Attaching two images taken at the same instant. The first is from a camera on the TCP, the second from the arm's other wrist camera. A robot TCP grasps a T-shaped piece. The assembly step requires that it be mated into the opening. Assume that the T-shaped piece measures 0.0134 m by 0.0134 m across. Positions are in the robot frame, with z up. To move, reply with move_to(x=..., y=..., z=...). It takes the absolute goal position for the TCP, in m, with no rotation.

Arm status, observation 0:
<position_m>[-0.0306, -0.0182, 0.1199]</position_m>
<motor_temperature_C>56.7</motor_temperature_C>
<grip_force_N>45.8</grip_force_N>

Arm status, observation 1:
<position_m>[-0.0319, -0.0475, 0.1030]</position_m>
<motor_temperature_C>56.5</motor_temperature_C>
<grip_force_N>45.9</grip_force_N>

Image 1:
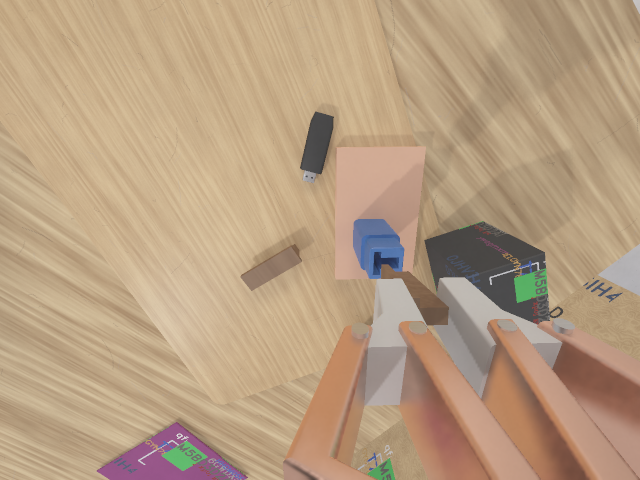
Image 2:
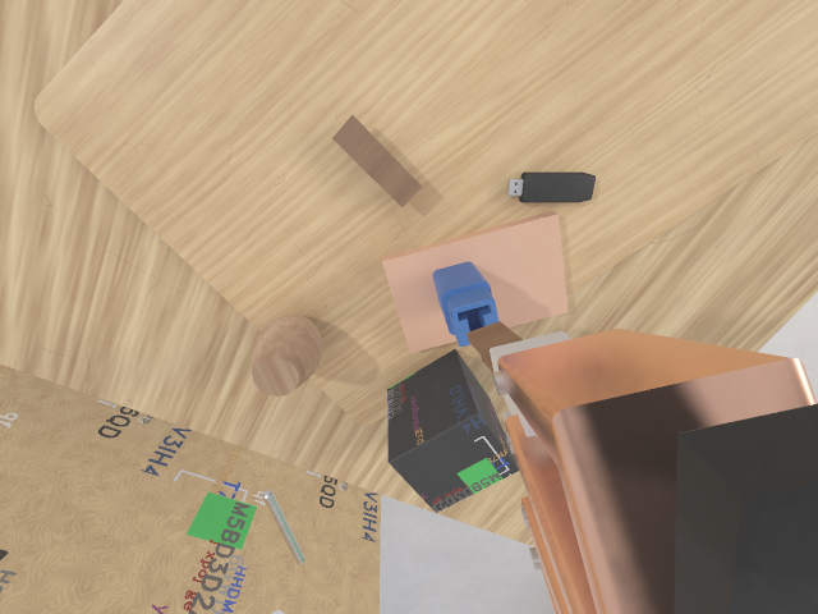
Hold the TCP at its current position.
move_to(x=-0.0319, y=-0.0475, z=0.1030)
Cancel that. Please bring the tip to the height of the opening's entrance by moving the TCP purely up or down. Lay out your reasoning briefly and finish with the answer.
Now at [-0.0319, -0.0475, 0.1030]
Move by [0.0000, 0.0000, -0.0160]
x: -0.0319 + 0.0000 = -0.0319
y: -0.0475 + 0.0000 = -0.0475
z: 0.1030 - 0.0160 = 0.0870
Answer: move_to(x=-0.0319, y=-0.0475, z=0.0870)
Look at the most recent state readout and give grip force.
45.9 N
